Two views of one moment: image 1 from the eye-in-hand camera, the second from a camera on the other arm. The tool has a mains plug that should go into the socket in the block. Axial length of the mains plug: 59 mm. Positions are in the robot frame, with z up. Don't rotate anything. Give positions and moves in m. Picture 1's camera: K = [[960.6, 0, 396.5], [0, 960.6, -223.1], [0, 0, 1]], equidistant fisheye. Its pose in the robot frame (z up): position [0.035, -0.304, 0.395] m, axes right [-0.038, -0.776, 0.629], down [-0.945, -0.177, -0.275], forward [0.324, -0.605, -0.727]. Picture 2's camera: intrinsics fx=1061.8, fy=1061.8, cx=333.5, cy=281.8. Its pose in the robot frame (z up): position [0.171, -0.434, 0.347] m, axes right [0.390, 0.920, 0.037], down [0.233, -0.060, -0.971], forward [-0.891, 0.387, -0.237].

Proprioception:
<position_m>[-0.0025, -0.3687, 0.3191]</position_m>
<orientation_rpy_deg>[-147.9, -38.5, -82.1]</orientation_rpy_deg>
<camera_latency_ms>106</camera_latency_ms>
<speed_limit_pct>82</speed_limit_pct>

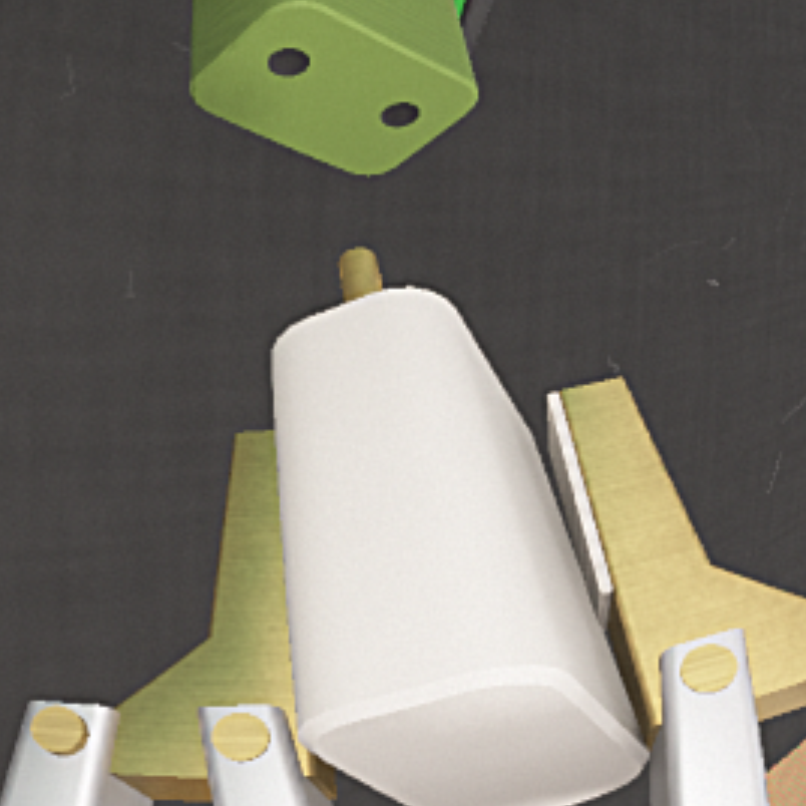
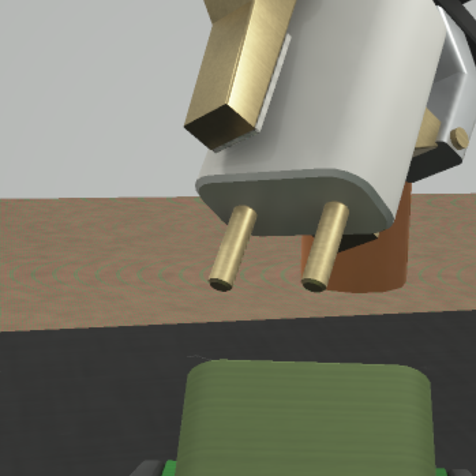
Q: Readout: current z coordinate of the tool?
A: 0.3191

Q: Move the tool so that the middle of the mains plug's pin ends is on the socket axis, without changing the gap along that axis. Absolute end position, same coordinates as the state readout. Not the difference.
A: [0.0039, -0.3623, 0.3243]
